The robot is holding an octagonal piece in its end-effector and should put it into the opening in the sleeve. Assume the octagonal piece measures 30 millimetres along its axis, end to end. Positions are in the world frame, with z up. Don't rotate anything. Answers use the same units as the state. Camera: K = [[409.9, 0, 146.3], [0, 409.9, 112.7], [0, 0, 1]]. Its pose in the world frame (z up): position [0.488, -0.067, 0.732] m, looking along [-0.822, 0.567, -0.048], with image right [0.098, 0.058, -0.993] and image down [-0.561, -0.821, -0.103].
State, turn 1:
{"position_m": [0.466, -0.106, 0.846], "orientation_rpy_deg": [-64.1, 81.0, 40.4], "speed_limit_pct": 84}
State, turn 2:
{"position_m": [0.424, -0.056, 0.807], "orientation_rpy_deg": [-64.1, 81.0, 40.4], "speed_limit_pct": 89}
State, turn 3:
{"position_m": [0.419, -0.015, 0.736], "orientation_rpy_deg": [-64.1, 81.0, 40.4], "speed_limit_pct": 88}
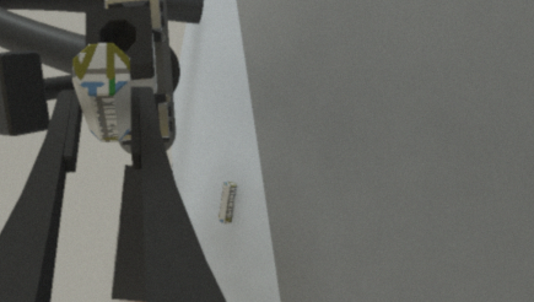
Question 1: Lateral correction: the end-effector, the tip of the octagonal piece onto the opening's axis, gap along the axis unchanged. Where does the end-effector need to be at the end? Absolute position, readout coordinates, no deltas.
[0.427, 0.015, 0.739]
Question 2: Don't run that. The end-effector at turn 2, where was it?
[0.424, -0.056, 0.807]
